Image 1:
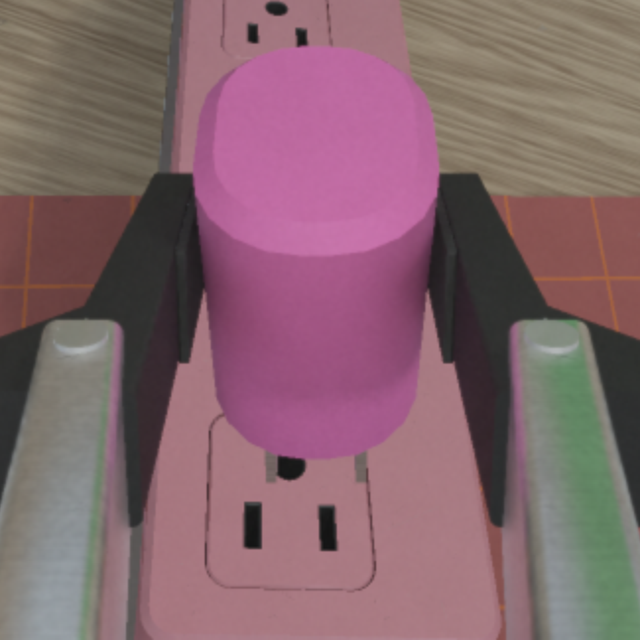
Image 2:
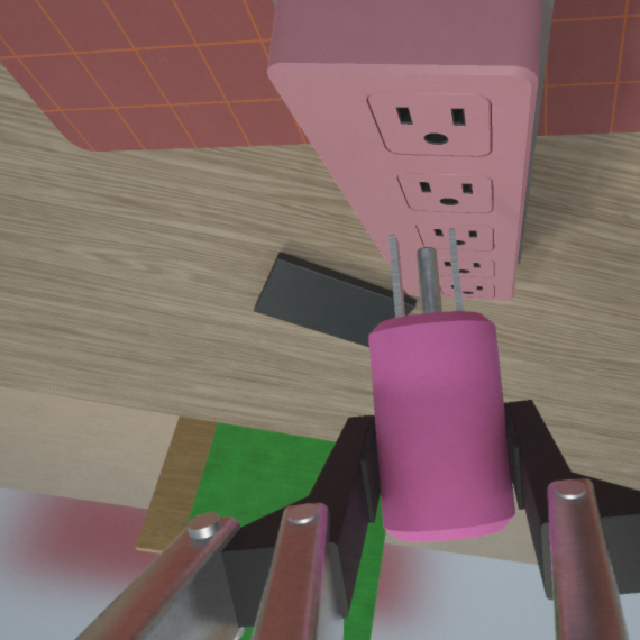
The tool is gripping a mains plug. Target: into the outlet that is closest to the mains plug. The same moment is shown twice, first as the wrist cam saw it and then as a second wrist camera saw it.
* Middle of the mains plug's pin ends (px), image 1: x=316, y=431
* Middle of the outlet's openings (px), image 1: x=289, y=496
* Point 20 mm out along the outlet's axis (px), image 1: x=308, y=435
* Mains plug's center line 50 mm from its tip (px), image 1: x=316, y=201
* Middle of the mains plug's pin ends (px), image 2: x=424, y=241
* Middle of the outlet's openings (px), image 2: x=433, y=127
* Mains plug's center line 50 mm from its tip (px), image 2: x=445, y=467
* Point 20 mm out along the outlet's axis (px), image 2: x=427, y=206
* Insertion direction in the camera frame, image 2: [0.07, -0.98, 0.16]
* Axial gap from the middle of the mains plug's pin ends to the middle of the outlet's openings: 30.5 mm
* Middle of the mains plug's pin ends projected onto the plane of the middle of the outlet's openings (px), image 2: x=434, y=116
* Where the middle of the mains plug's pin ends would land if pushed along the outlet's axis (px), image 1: x=285, y=525
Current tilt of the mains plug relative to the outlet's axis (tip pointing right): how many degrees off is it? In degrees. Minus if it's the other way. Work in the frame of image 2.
-10
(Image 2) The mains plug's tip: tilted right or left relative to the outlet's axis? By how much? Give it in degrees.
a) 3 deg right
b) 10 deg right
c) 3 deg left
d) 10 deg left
d
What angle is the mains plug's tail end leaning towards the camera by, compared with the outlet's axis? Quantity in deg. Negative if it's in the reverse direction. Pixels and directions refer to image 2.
-1
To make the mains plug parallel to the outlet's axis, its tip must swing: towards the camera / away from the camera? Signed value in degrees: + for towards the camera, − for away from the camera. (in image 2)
-1
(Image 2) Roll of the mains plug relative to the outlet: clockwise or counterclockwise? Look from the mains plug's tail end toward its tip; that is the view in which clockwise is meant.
Clockwise
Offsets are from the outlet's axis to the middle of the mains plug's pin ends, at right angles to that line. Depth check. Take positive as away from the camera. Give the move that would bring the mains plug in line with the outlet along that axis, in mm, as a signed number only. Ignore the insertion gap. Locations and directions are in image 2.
+5.2
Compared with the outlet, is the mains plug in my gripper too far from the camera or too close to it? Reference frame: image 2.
It's too close to the camera.
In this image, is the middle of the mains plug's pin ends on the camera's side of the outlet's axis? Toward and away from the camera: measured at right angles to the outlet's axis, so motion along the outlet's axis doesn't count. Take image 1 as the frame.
Yes
